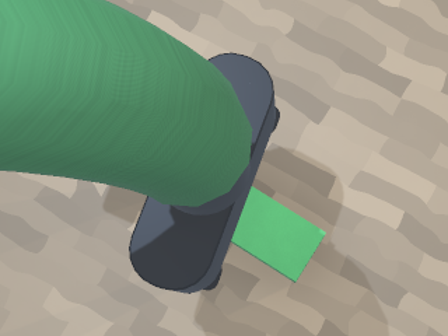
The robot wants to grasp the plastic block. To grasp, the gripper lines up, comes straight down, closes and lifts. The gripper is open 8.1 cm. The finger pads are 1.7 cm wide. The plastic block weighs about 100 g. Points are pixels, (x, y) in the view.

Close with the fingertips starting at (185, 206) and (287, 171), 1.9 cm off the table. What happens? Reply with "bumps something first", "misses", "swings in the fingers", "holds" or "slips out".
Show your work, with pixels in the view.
Way in: clear.
The fingers overlap it by 1.4 cm from their tips.
They meet a corner or a slope.
That's too steep for friction to hold.
Answer: slips out
